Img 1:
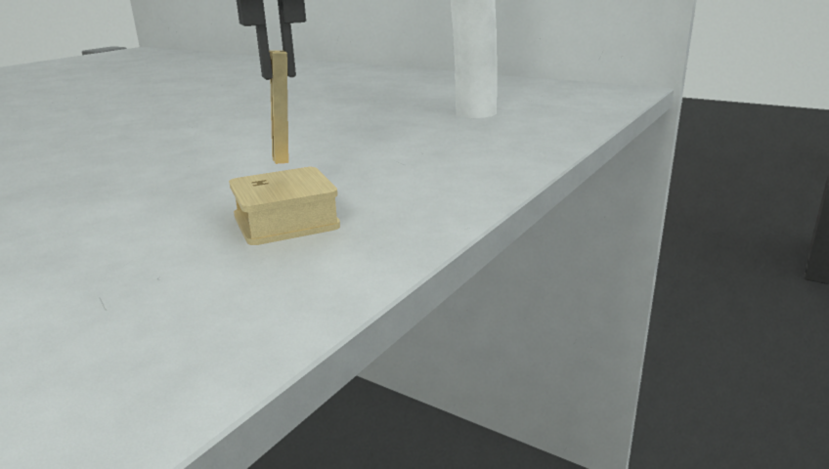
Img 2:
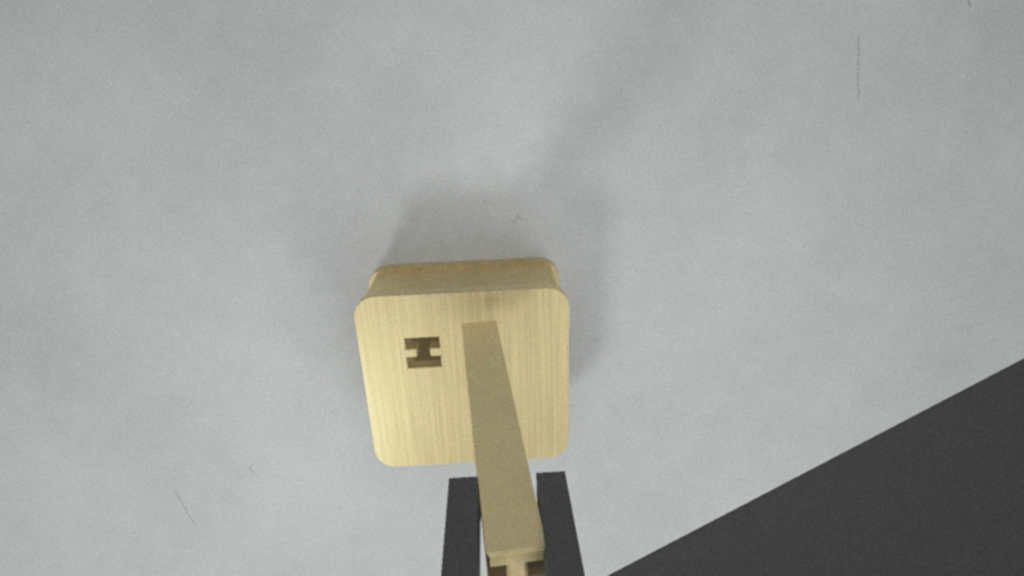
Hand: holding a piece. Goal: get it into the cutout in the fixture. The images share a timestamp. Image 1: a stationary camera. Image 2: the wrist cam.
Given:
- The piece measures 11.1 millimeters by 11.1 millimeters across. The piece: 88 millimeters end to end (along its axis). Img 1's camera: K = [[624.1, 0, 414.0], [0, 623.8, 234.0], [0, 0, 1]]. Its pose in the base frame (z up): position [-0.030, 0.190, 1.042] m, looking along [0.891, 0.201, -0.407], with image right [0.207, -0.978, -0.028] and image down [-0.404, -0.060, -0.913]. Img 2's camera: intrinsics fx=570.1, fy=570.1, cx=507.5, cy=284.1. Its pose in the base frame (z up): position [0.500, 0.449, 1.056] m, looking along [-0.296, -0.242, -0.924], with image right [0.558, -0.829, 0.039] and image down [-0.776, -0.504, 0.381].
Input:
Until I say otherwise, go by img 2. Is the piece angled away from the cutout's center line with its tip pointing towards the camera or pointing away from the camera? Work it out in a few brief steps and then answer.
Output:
If it were straight, the piece would be seen about 28° from end-on
It's seen about 30° from end-on
Its rear end leans 30 - 28 = 2° away from the camera, so its tip points towards the camera
So: Towards
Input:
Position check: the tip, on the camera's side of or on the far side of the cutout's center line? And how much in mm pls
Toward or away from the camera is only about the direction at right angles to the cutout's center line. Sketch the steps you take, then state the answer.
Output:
Img 2: tip at (479, 336), cutout at (423, 352)
Img 1: tip at (280, 161), cutout at (259, 182)
Let g be the gap along the axis, d the offset away from img 2's camera, and s the offset to the right in img 2
s ≈ 18.2 mm
In img 2 it looks -8.6 mm out along the axis: 0.5 g + 0.86 d - 0.08 s = -8.6
In img 1 it looks 15.2 mm out along the axis: 0.95 g - 0.31 d - 0.01 s = 15.2
Solving: g = 11.3 mm, d = -14.9 mm
So: Camera's side, 14.9 mm
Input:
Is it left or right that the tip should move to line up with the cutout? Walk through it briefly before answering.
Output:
Tip at (479, 336), cutout at (423, 352)
Gap along the axis ≈ 11.3 mm
Pushed straight in, it lands at (480, 320)
Its miss has a component of 52.8 px right
Scale that way ≈ 2.89 px/mm
Offset = 52.8 / 2.89 = 18.3 mm
So: Left
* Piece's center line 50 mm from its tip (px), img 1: (279, 101)
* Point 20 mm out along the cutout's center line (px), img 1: (256, 158)
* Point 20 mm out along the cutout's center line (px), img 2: (417, 383)
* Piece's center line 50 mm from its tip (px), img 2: (496, 437)
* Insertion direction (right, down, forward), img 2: [-0.04, -0.38, 0.92]
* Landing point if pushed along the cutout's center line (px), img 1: (281, 174)
